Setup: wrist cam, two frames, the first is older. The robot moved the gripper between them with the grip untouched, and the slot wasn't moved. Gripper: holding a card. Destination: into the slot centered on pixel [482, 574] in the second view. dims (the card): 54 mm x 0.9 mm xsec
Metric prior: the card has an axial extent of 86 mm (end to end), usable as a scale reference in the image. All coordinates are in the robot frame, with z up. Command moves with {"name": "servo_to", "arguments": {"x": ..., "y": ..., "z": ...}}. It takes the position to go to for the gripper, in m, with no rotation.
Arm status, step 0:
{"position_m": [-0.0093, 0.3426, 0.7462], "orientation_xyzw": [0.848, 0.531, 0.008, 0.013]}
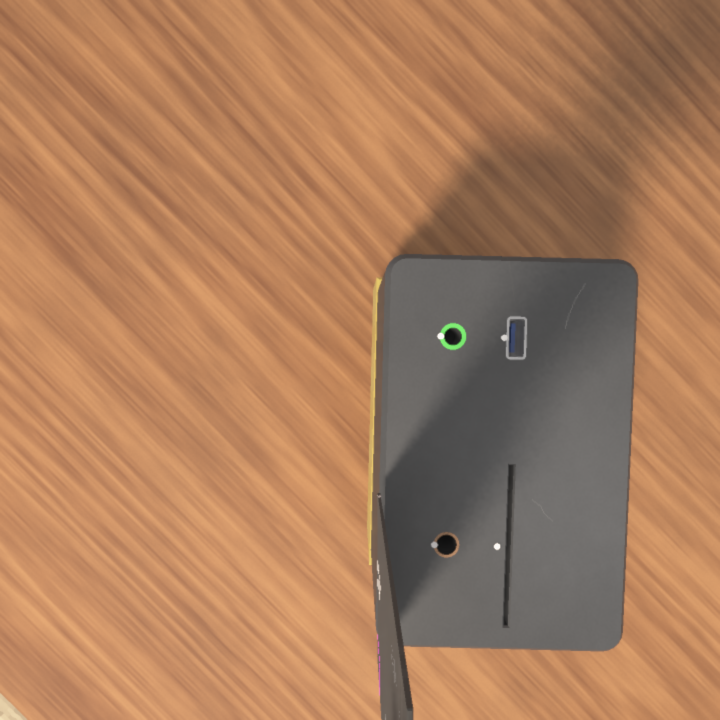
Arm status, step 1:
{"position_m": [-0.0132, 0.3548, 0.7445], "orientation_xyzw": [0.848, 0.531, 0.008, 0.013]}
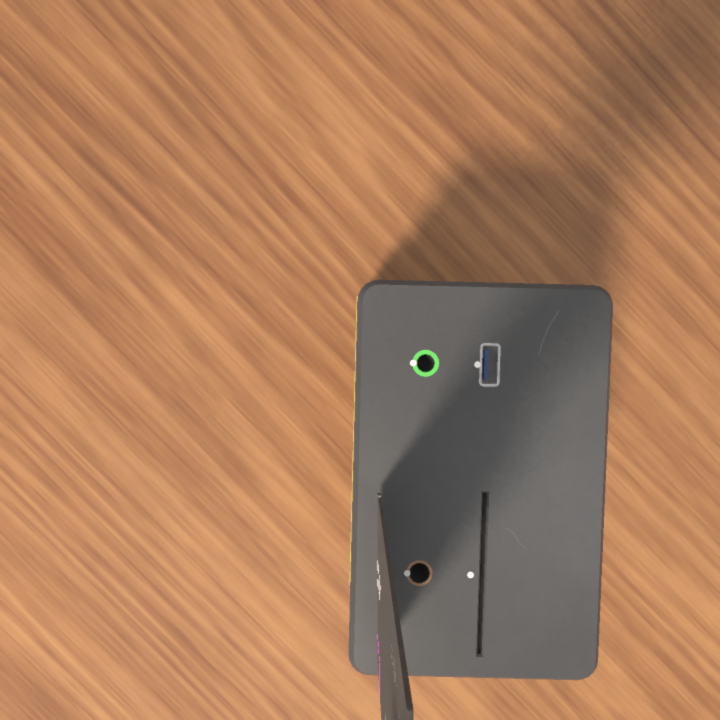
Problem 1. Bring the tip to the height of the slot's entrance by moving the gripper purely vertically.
{"name": "servo_to", "arguments": {"x": -0.0132, "y": 0.3548, "z": 0.7421}}
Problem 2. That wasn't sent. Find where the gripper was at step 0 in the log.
[-0.0093, 0.3426, 0.7462]
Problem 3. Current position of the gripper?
[-0.0132, 0.3548, 0.7445]
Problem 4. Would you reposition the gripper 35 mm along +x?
{"name": "servo_to", "arguments": {"x": 0.0218, "y": 0.3548, "z": 0.7445}}
